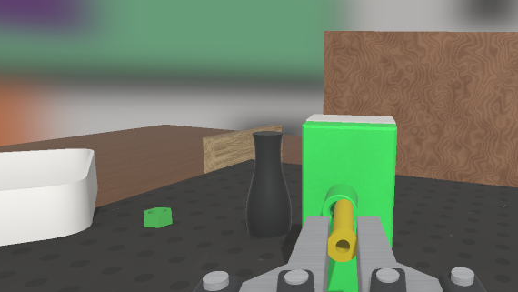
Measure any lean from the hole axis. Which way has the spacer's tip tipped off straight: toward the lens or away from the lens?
Away from the lens, by 2°.
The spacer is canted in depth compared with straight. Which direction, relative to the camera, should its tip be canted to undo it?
Toward the camera
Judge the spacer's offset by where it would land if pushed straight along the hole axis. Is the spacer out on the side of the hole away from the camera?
No
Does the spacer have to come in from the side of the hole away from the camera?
No
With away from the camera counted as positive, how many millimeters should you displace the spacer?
1.8 mm
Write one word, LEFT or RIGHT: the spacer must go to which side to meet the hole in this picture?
LEFT
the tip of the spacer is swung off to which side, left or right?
left
